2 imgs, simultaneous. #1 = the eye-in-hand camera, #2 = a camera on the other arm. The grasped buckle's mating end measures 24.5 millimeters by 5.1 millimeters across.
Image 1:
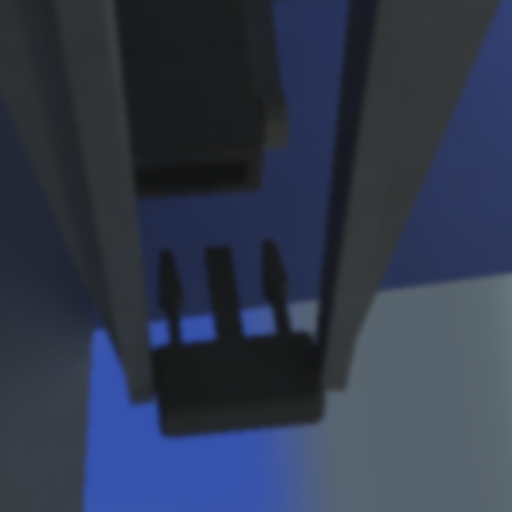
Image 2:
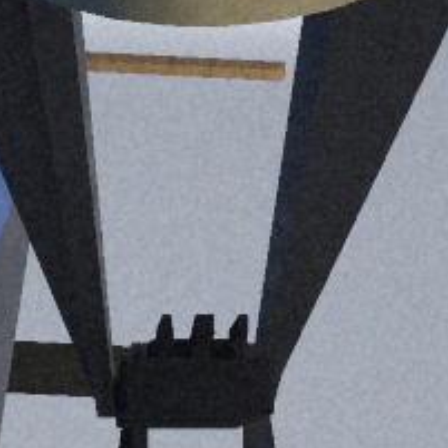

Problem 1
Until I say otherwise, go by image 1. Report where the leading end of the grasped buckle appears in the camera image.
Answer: (217, 253)
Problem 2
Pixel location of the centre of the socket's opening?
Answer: (174, 177)
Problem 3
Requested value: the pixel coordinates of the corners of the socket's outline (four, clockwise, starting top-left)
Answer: (100, 170), (247, 159), (247, 183), (103, 194)
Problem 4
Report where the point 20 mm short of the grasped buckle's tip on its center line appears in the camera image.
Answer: (229, 331)
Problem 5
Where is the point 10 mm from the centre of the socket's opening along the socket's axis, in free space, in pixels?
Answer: (177, 221)
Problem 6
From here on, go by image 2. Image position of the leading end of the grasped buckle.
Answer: (204, 323)
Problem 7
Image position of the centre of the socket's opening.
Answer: (177, 405)
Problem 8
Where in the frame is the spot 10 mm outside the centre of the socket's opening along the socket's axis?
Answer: (174, 409)
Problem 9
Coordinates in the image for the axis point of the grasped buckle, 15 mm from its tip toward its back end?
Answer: (200, 341)
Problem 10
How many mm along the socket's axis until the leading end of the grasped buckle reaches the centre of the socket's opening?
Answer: 1.3 mm
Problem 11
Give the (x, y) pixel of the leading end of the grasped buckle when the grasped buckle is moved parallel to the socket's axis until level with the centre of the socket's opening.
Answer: (205, 322)
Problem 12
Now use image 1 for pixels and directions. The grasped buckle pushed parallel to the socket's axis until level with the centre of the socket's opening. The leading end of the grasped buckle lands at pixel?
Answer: (216, 248)
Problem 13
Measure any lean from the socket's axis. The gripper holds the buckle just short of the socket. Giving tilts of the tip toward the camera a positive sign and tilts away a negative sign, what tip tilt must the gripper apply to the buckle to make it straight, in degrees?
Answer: +8.0°
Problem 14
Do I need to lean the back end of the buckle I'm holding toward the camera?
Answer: No.
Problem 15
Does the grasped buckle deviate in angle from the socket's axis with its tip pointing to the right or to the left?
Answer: left
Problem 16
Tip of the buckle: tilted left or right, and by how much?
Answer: Left by 2.4°
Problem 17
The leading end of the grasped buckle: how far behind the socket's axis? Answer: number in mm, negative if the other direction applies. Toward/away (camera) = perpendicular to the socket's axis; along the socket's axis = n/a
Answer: 21.3
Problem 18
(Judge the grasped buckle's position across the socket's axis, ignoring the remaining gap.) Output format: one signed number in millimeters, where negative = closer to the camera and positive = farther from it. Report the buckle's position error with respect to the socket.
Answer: 21.3
